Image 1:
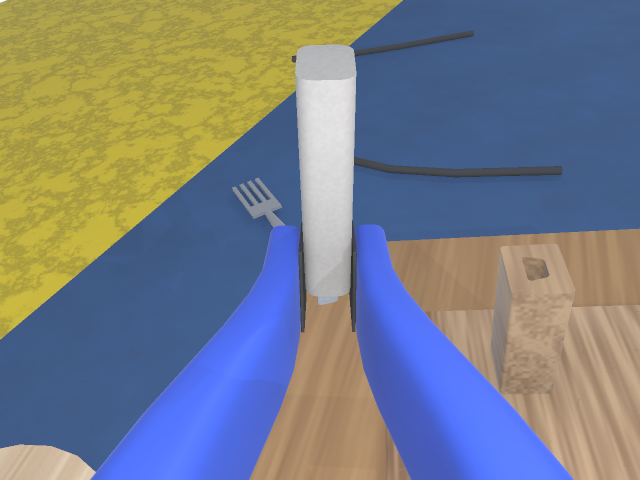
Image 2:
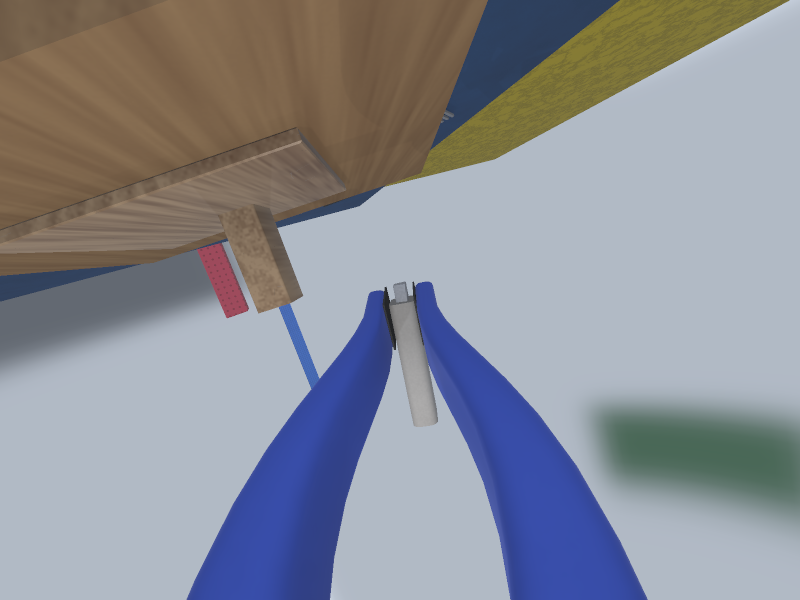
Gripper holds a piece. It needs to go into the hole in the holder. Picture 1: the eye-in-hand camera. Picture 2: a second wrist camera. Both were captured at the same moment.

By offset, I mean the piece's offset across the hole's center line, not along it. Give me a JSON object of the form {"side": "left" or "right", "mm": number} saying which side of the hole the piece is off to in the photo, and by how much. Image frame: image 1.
{"side": "left", "mm": 44.1}
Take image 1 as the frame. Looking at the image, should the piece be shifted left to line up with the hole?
No
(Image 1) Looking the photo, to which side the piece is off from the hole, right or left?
Left
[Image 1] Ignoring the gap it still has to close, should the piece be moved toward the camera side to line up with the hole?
No
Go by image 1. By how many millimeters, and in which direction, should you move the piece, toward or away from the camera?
13.5 mm away from the camera
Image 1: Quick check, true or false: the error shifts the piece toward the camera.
True
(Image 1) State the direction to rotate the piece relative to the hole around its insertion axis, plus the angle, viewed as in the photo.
clockwise, 4.4°
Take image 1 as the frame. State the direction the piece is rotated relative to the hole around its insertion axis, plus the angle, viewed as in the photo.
counterclockwise, 4.4°
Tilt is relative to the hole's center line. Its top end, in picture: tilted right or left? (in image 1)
right
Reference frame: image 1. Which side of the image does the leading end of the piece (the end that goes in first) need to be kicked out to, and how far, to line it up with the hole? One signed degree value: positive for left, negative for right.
-6.8°
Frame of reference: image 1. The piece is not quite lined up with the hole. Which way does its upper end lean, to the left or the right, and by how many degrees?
To the right, 6.8°
